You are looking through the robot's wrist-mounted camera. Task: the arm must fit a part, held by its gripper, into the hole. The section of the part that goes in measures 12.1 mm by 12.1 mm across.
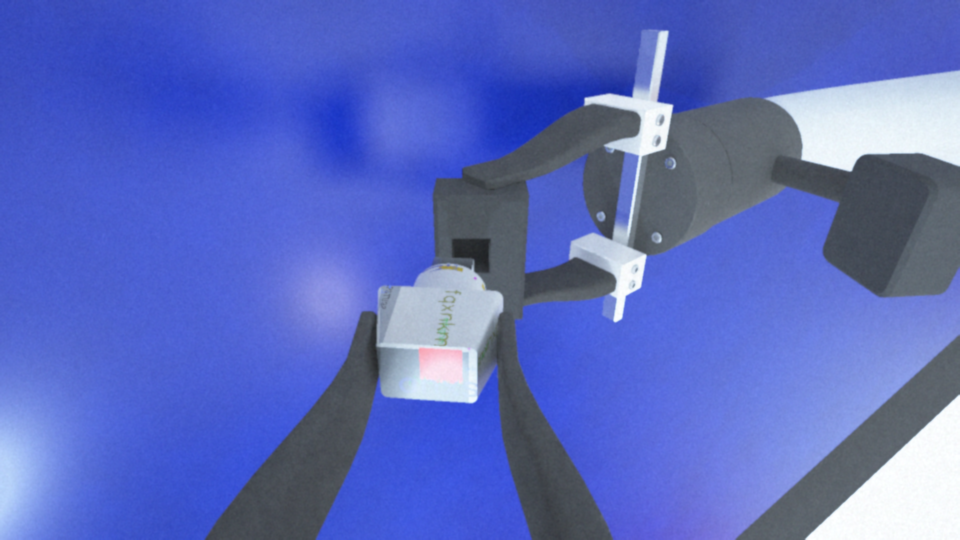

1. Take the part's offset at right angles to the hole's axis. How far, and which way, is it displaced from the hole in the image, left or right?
5 mm left
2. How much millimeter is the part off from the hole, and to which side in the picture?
5 mm to the left
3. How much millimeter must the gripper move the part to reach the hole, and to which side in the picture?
5 mm to the right
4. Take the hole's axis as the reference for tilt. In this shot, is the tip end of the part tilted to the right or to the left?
It's tilted to the right.
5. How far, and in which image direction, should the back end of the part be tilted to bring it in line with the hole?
5.1° to the right
